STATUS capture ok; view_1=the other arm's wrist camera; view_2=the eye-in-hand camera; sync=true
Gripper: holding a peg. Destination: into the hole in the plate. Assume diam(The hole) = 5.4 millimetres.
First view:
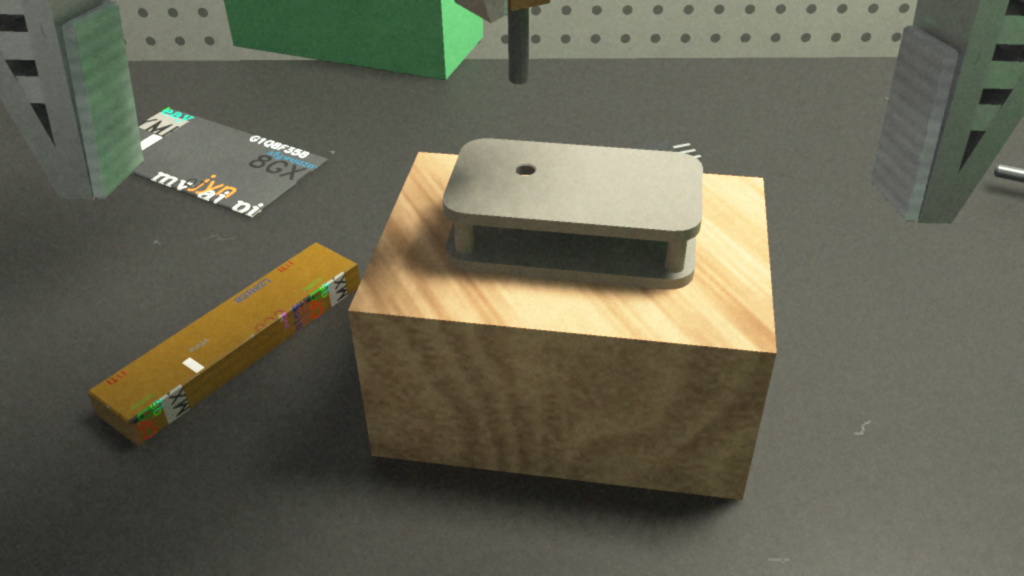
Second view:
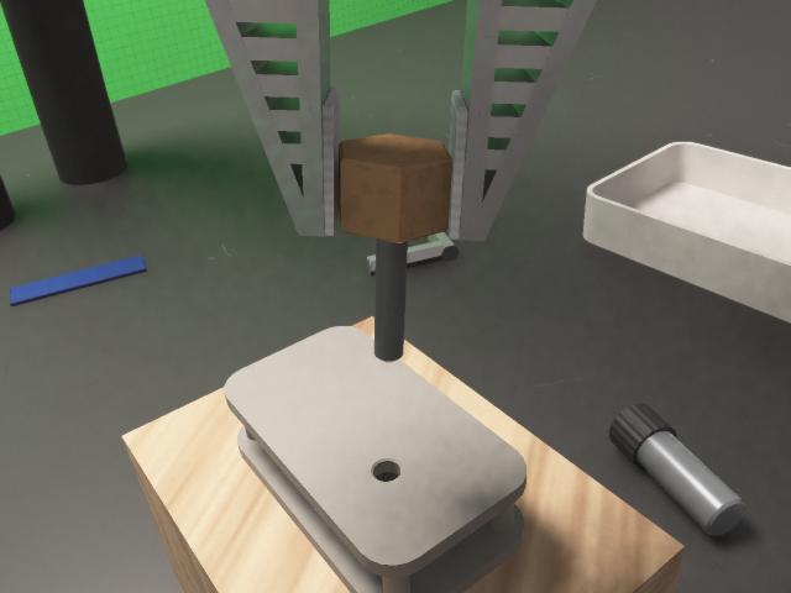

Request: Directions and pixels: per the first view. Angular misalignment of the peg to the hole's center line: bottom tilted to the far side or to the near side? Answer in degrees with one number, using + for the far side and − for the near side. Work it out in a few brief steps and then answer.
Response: Bottom at (518, 81)
20 mm back along its center line: (518, 11)
If it were straight, that would be at (518, 5)
The difference has a component of 4.8 px to the near side
At about 1.72 px/mm, that's 4.8 / 1.72 = 2.8 mm
Its upper end leans asin(2.8 / 20) = 8° that way, so its bottom points to the far side
Answer: +8

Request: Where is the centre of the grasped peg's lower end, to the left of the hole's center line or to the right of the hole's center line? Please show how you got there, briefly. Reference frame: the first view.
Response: Bottom at (518, 81), hole at (525, 169)
Gap along the axis ≈ 27.7 mm
Pushed straight in, it lands at (519, 173)
Its miss has a component of 5.8 px left
Scale that way ≈ 3.64 px/mm
Offset = 5.8 / 3.64 = 1.6 mm
Answer: left

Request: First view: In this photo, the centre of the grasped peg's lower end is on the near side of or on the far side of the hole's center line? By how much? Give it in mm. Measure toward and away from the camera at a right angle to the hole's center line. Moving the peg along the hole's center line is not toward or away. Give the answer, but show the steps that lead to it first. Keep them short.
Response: The first view: bottom at (518, 81), hole at (525, 169)
The second view: bottom at (388, 357), hole at (386, 469)
Let g be the gap along the axis, d the offset away from the first view's camera, and s the offset to the right in the first view
s ≈ -1.6 mm
In the first view it looks 22.4 mm out along the axis: 0.84 g + 0.54 d = 22.4
In the second view it looks 19.0 mm out along the axis: 0.68 g - 0.47 d + 0.55 s = 19.0
Solving: g = 27.9 mm, d = -1.9 mm
Answer: near side, 1.9 mm

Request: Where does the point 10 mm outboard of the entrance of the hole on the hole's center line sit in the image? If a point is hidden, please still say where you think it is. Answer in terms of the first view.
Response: (525, 137)

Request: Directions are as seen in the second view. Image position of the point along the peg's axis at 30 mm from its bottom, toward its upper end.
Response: (393, 194)

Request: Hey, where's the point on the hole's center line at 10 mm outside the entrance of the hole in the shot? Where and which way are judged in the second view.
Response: (382, 432)

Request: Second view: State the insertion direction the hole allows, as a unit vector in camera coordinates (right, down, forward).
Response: [0.07, 0.83, 0.55]

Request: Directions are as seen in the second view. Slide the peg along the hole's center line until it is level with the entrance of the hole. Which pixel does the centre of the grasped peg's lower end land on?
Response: (398, 468)

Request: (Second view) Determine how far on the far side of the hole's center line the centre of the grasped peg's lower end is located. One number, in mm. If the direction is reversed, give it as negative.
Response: 0.0

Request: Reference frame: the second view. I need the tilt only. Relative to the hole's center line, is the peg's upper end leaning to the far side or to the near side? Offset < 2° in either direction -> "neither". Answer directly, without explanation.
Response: far side
